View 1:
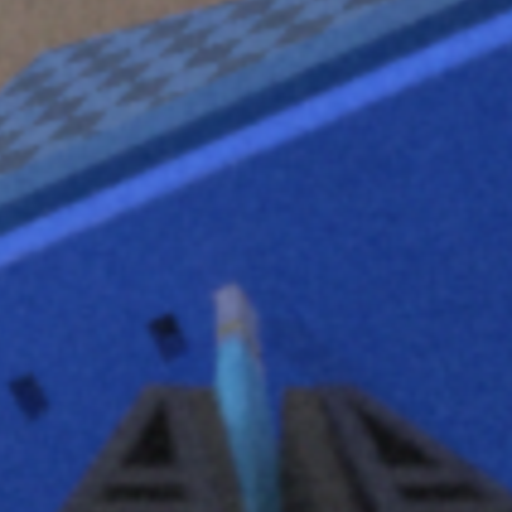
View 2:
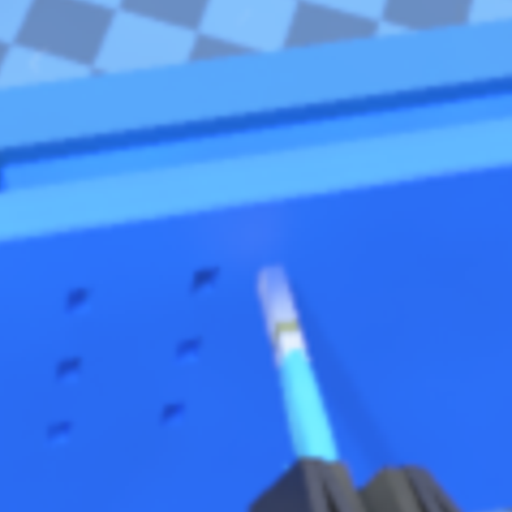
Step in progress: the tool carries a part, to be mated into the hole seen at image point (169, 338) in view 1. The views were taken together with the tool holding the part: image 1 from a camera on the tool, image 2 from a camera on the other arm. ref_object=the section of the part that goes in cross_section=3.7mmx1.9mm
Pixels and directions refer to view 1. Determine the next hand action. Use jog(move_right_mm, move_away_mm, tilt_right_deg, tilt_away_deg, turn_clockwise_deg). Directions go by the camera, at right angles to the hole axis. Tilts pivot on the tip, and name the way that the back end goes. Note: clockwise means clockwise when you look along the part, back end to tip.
jog(-5.9, 2.1, 5, -3, 4)

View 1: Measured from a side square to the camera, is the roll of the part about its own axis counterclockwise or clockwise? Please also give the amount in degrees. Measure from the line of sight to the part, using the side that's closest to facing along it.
Can't tell exactly from this view: somewhere between 9° counterclockwise and 37° counterclockwise. A closer look or another angle would help.

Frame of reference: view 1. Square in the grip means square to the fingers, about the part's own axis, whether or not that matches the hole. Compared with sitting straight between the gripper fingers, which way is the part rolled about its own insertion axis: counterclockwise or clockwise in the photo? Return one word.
counterclockwise

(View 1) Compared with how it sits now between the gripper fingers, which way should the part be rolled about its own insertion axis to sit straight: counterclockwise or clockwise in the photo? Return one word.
clockwise
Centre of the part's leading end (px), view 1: (236, 305)
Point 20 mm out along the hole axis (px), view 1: (192, 457)
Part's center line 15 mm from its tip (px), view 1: (243, 400)
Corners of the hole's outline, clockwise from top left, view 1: (145, 323), (172, 311), (192, 353), (165, 365)
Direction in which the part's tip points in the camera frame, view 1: [0.08, -0.45, 0.89]
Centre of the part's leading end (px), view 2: (270, 276)
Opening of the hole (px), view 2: (204, 281)
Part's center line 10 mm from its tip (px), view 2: (293, 366)
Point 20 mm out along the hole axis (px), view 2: (269, 463)
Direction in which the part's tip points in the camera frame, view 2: [-0.10, -0.75, 0.65]
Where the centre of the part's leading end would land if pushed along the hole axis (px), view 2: (266, 266)
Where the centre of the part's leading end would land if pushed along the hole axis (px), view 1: (234, 299)

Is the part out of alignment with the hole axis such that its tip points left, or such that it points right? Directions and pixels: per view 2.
Right

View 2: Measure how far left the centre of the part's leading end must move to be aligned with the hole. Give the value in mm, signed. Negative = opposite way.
6.1

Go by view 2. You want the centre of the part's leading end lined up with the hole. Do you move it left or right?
Left
